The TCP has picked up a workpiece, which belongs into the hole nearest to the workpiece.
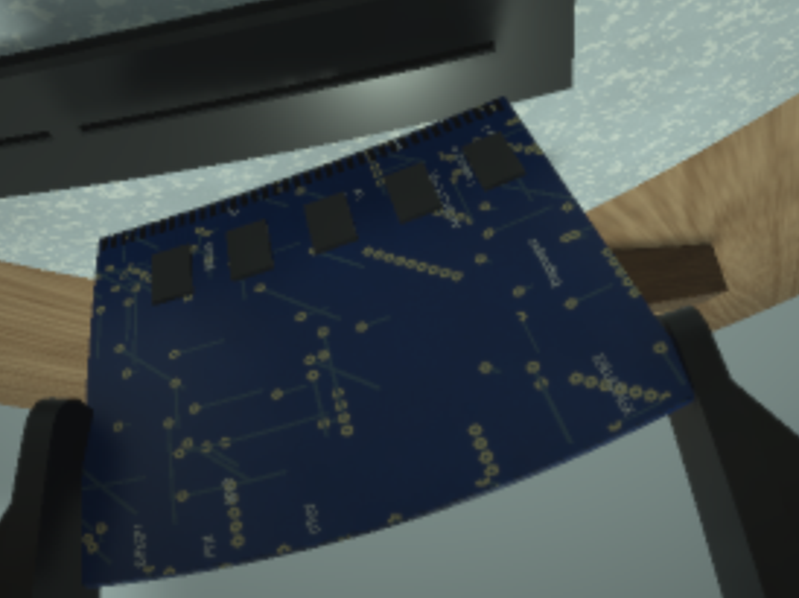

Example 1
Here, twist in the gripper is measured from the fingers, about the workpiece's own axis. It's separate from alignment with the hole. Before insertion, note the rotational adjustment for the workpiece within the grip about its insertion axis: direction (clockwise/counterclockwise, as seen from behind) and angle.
Clockwise, 5°
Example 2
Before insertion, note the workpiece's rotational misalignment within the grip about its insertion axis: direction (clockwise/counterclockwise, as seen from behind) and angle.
Counterclockwise, 5°
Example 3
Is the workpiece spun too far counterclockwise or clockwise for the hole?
Counterclockwise
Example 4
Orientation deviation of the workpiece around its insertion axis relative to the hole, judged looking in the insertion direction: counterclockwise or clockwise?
counterclockwise
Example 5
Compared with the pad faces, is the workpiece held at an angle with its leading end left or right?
left
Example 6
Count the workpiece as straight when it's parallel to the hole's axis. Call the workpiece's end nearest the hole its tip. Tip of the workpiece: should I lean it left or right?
Right.
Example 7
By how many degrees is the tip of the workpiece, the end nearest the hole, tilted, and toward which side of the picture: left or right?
5° to the left
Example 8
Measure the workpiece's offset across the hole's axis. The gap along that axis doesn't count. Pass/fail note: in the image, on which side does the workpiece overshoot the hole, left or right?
Right
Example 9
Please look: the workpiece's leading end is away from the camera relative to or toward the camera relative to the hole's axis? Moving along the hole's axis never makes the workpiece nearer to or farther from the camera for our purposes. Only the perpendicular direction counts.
away
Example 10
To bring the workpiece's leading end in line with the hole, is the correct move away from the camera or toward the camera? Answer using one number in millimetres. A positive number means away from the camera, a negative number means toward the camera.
-8.6
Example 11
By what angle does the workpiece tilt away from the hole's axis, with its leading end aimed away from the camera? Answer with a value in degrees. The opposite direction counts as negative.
15
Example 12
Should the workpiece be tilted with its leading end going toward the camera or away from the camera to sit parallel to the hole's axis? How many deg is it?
toward, 15°
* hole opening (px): [277, 93]
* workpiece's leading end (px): [298, 176]
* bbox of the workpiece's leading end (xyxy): [107, 98, 496, 241]
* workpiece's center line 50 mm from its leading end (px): [354, 410]
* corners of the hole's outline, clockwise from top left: [84, 126], [485, 44], [486, 52], [88, 132]
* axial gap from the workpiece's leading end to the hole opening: 12.5 mm
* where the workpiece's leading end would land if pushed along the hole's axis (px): [293, 123]
